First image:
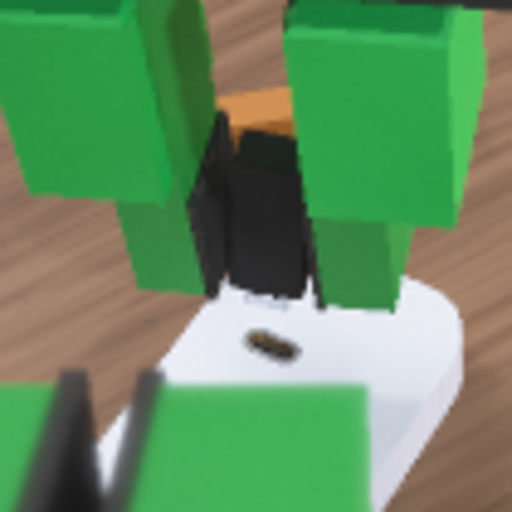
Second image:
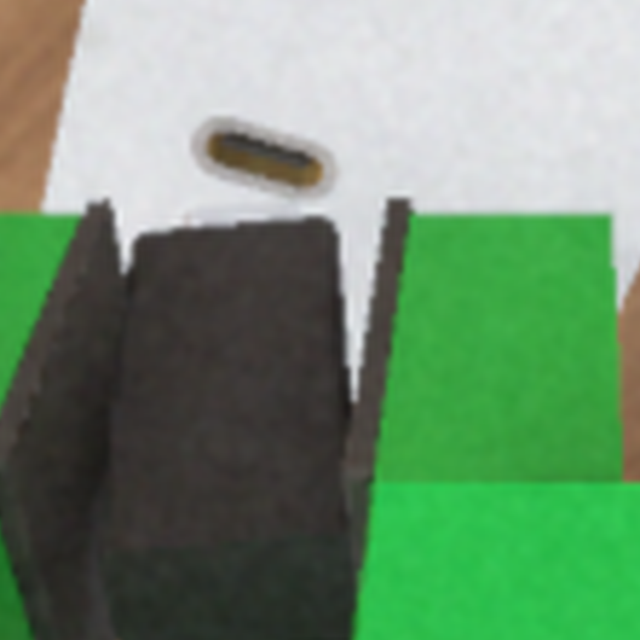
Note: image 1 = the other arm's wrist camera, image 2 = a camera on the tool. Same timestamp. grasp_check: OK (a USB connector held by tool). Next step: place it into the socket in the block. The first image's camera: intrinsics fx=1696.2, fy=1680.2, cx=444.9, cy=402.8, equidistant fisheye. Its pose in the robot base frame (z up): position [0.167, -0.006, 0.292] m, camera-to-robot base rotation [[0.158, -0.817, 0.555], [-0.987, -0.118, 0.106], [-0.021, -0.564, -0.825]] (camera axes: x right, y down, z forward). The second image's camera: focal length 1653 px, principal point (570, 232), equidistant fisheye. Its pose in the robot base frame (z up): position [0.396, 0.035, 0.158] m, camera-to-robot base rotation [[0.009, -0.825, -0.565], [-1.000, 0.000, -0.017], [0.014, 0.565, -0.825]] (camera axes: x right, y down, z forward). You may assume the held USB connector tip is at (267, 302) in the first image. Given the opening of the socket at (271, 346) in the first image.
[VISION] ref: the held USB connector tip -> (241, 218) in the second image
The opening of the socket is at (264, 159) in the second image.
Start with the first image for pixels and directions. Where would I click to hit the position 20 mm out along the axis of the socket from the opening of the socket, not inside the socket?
(258, 274)
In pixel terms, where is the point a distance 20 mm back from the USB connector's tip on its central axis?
(273, 225)
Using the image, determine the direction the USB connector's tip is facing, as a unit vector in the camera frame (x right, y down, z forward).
[-0.13, 0.58, 0.81]
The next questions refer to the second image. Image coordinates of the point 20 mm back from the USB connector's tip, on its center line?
(237, 398)
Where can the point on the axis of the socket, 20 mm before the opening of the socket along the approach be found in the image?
(221, 327)
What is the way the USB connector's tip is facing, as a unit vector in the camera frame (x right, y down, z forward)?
[-0.16, -0.52, 0.84]
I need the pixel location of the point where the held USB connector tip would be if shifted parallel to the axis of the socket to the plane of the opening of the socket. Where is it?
(262, 139)
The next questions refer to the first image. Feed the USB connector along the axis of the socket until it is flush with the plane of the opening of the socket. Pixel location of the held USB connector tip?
(273, 338)
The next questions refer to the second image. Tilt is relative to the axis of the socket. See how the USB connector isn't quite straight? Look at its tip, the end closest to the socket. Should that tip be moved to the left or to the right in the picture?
Right
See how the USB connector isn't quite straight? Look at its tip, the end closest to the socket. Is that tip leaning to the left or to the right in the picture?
Left
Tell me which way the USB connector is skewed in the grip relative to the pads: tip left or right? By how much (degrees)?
8.9° left
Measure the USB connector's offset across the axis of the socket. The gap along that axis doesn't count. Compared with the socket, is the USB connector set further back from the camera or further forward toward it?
Further forward
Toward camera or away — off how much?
1.6 mm toward the camera.
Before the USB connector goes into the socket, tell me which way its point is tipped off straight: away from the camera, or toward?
Away
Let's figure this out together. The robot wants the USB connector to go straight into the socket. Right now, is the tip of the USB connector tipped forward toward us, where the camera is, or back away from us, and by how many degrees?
Back away from us, 5.0 degrees.
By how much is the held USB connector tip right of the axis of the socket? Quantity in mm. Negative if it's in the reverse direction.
-0.5
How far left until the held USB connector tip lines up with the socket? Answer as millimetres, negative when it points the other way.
-0.5
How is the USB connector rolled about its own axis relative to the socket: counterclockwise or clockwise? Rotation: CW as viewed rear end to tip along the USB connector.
counterclockwise
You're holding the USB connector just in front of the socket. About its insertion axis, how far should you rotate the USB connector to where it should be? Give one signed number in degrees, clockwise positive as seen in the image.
+19.7°
